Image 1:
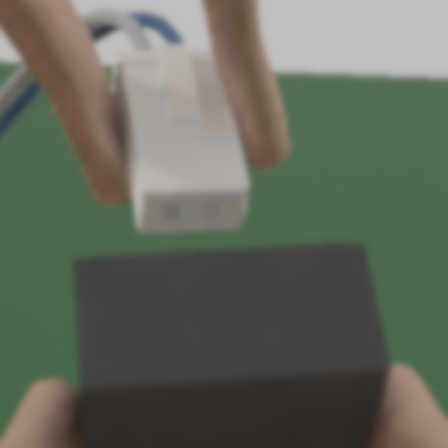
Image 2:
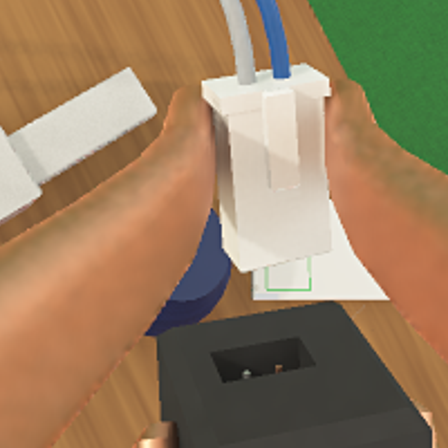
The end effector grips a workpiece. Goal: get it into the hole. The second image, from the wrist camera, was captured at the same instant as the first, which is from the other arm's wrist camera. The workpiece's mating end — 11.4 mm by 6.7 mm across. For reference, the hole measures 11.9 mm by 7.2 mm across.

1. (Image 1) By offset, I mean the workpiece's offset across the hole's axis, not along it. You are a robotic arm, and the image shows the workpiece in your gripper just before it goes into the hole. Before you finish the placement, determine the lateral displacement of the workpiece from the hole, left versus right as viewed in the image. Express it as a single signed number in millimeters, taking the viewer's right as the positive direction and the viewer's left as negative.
+2 mm
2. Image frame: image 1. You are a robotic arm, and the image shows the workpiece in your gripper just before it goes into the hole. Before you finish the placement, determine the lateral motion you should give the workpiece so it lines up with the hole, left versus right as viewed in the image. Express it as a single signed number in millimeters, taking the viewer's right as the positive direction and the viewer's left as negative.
-2 mm
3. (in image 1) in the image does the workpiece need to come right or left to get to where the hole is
left
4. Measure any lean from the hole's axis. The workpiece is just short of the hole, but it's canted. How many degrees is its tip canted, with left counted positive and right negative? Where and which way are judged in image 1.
-2.7°
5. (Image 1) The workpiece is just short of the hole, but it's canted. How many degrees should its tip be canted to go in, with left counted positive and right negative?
+2.7°
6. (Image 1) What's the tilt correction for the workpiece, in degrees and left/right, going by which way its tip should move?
2.7° left
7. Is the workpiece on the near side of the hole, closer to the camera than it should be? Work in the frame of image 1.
Yes
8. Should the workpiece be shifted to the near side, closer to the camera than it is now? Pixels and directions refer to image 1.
No
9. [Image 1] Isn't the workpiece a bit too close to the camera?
Yes
